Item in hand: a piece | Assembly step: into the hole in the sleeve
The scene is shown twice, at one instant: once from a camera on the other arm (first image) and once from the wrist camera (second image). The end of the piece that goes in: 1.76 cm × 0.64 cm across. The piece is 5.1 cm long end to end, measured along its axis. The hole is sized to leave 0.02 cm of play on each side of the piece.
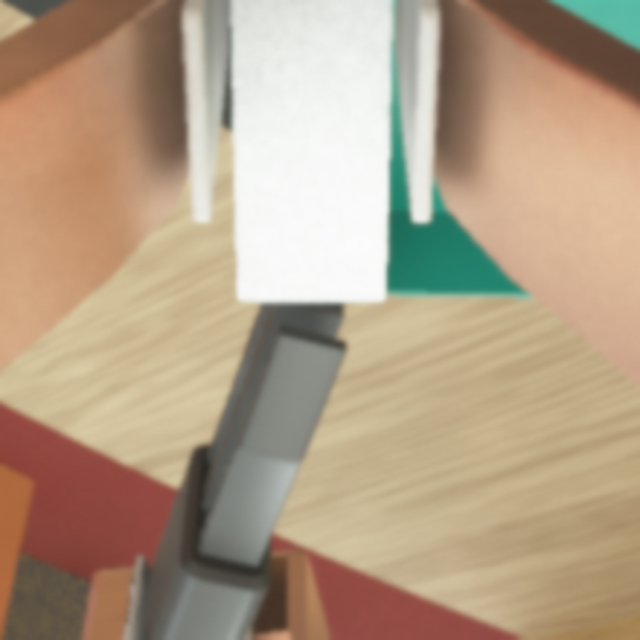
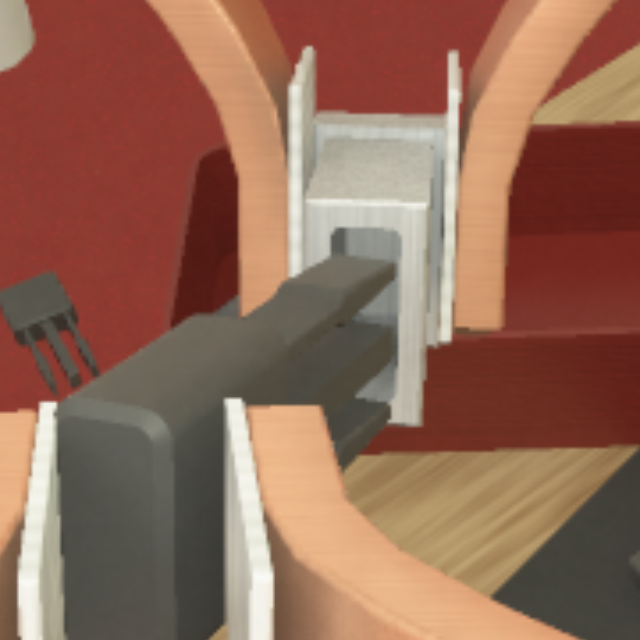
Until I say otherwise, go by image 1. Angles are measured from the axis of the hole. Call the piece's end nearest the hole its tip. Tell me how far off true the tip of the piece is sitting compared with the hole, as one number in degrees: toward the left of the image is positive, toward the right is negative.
-17.2°

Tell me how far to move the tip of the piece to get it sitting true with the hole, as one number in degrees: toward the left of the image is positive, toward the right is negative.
17.2°

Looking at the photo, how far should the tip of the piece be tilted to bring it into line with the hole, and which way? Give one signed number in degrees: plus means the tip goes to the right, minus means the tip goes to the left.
-17.2°
